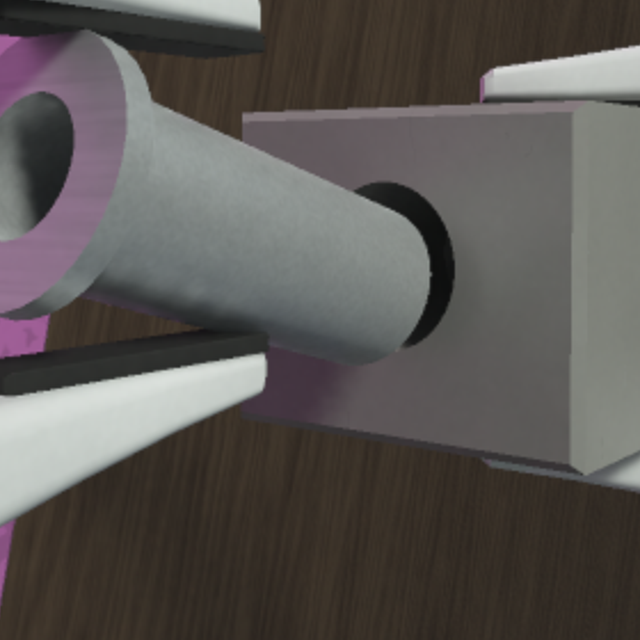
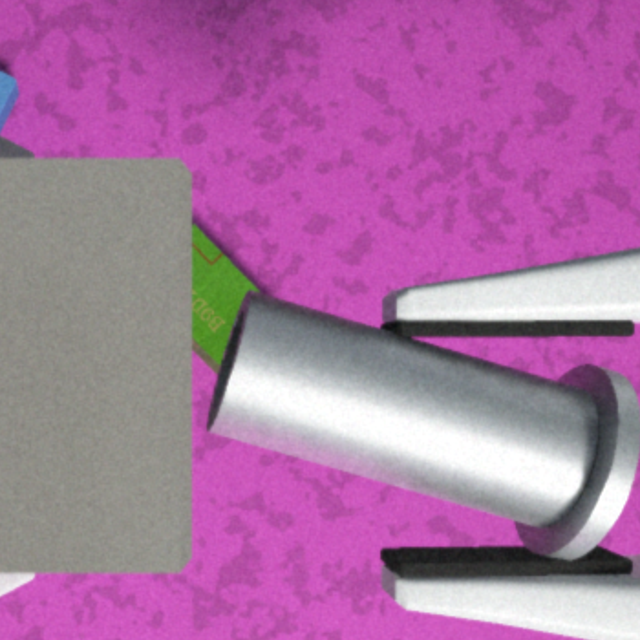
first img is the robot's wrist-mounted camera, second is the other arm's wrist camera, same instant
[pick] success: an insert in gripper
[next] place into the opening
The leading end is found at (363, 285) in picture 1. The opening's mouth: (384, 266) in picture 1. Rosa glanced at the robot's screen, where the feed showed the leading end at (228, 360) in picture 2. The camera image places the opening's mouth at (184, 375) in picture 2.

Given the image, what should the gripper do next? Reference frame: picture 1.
Swing the insert's rear end 16 degrees toward the bottom of the picture, pivoting on its leading end. Move the insert 1.4 mm toward the top of the picture and 0.6 mm away from the viewer. Then slide it straight in.
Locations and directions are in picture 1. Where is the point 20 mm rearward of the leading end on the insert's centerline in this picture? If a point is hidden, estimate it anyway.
(187, 223)
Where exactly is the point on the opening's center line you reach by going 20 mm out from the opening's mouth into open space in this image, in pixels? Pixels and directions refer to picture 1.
(215, 282)
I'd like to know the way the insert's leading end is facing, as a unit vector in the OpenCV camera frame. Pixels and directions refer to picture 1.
[0.55, 0.27, 0.79]
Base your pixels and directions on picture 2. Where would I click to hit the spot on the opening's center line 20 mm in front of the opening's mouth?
(404, 375)
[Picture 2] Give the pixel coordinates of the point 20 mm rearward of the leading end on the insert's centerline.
(439, 422)
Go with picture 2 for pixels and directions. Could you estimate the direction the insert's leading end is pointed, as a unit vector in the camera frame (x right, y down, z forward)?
[-0.96, -0.28, -0.03]
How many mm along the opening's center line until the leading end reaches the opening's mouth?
3.9 mm
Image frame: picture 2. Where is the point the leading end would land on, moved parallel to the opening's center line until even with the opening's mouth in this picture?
(184, 360)
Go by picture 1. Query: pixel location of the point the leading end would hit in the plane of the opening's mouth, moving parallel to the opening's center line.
(391, 282)
